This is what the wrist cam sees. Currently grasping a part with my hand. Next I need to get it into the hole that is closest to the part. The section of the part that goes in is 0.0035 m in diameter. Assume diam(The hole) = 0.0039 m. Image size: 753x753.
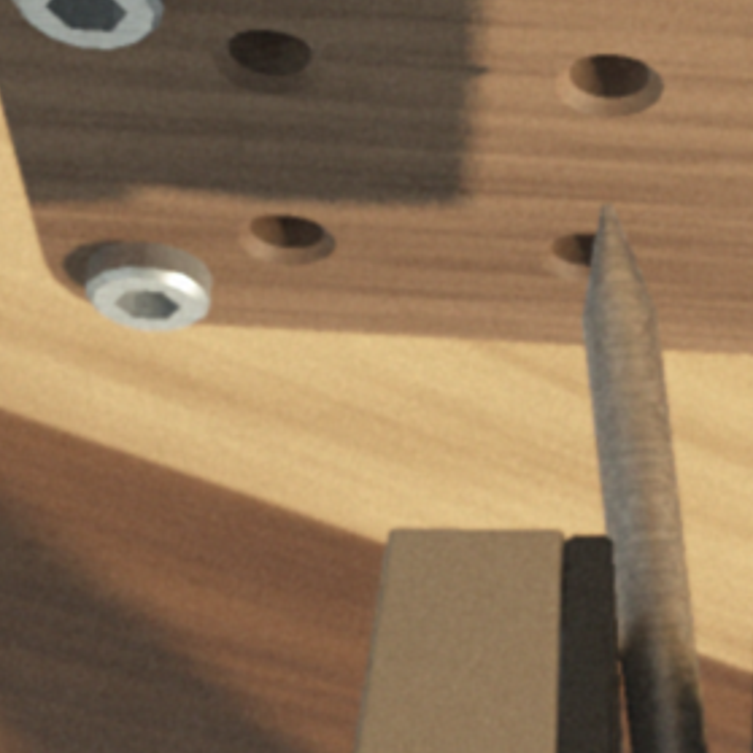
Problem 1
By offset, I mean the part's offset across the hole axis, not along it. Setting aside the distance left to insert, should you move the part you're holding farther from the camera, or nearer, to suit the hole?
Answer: Farther
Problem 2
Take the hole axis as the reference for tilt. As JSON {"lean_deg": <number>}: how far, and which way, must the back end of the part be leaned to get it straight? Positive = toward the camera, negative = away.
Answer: {"lean_deg": 11.4}
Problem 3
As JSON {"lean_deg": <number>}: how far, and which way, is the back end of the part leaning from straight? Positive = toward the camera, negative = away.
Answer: {"lean_deg": -11.4}
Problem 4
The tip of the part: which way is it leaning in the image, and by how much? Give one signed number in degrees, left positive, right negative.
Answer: 7.0°
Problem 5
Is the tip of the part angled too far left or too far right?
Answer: Too far left
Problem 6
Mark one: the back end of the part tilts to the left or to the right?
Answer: right
